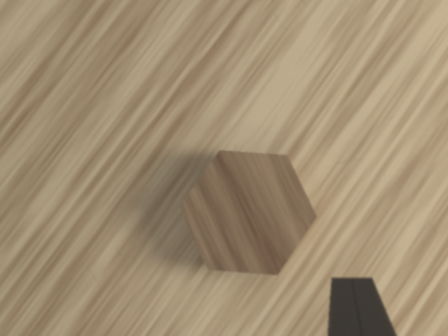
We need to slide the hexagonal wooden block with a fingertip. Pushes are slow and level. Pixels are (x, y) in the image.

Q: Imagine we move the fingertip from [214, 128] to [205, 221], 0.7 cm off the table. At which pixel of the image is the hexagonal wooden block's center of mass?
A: [250, 212]

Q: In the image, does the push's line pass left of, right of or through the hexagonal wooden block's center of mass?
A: Left of it

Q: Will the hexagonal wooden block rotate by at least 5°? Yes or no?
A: Yes
